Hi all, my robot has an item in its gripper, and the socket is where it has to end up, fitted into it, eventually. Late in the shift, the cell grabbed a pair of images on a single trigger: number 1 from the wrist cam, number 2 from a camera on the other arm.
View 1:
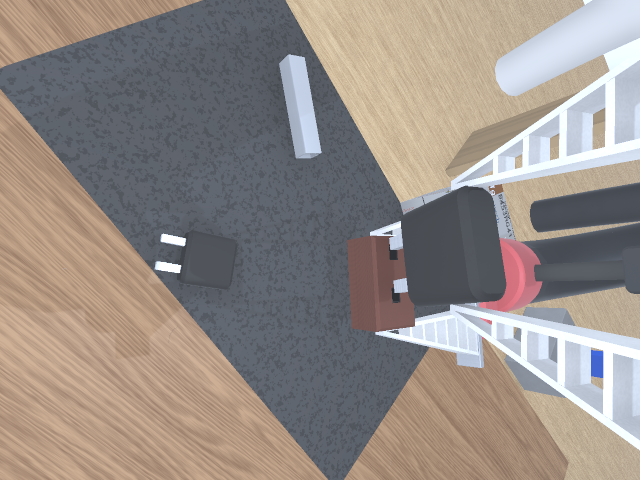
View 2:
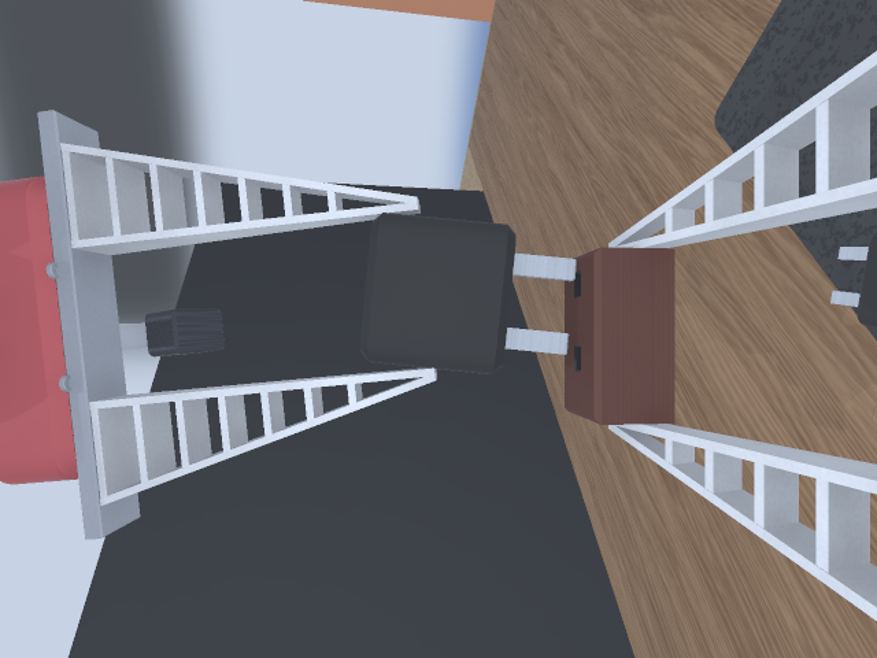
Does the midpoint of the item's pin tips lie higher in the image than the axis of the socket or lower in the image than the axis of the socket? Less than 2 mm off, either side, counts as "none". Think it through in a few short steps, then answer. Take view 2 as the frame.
Leading end at (570, 307), socket at (577, 321)
Gap along the axis ≈ 1.6 mm
Pushed straight in, it lands at (576, 307)
Its miss has a component of 14.2 px toward the top of the picture
Scale that way ≈ 3.36 px/mm
Offset = 14.2 / 3.36 = 4.2 mm
Answer: higher

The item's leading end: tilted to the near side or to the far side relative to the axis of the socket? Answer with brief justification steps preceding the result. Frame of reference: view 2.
If it were straight, the item would be seen about 70° from end-on
It's seen about 78° from end-on
Its rear end leans 78 - 70 = 8° to the far side, so its leading end points to the near side
Answer: near side
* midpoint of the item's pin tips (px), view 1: (394, 265)
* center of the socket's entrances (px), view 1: (394, 273)
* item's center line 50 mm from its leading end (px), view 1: (465, 246)
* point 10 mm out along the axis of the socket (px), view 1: (408, 273)
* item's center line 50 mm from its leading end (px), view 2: (404, 290)
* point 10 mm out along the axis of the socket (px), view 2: (544, 321)
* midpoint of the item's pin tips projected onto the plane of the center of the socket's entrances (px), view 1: (392, 265)

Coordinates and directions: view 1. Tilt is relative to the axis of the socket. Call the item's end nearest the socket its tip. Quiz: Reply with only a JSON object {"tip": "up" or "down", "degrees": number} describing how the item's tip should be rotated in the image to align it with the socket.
{"tip": "up", "degrees": 6}

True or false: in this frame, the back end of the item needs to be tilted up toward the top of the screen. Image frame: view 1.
False

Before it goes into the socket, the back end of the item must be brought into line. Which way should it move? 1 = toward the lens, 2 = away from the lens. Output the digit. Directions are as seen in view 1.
2
